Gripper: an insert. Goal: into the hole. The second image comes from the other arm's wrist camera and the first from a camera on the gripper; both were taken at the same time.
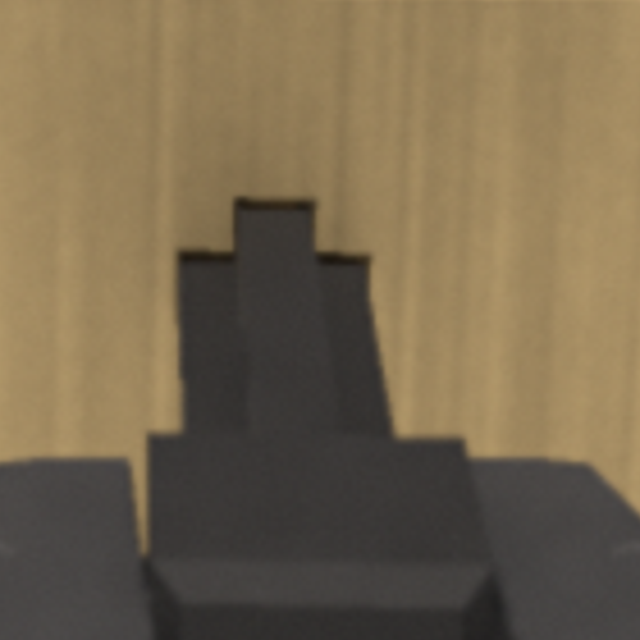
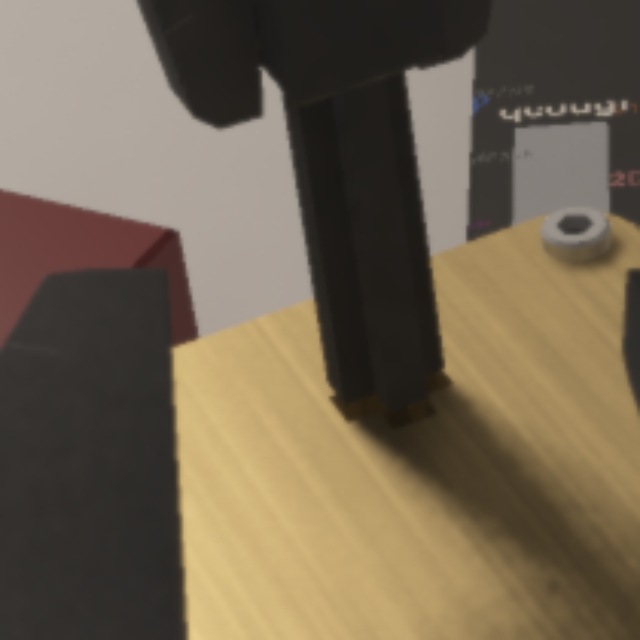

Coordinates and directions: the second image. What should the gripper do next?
It's lined up and straight, so push it straight in.
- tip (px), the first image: (270, 296)
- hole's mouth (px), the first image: (272, 289)
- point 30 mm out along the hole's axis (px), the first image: (302, 604)
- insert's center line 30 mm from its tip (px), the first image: (305, 615)
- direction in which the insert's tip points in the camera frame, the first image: [0.04, -0.31, 0.95]
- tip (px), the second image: (386, 375)
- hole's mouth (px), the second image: (391, 390)
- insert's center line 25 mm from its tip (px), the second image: (341, 69)
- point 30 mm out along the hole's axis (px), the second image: (334, 21)
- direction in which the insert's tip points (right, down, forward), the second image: [0.16, 0.86, 0.49]
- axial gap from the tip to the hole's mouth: 1 mm
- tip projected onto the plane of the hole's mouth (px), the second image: (388, 390)
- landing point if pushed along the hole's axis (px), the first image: (269, 286)
